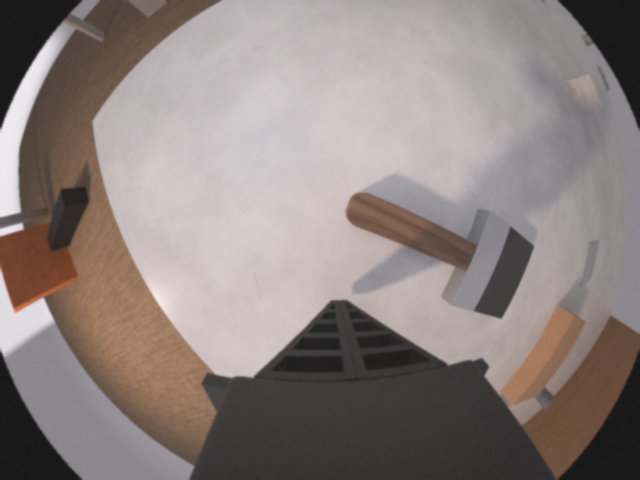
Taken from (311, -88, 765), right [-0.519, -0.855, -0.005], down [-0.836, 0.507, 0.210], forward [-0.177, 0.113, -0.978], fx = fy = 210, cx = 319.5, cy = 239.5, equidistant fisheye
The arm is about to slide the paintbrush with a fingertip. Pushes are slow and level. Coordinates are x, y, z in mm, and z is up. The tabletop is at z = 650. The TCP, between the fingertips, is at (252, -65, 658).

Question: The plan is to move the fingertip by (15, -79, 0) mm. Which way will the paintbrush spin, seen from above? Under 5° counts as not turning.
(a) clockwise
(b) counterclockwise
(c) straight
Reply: a

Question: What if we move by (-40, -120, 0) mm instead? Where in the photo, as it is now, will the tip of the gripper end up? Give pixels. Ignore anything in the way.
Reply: (503, 254)

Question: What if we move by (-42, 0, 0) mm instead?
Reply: (368, 348)

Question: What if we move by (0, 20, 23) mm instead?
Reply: (307, 344)
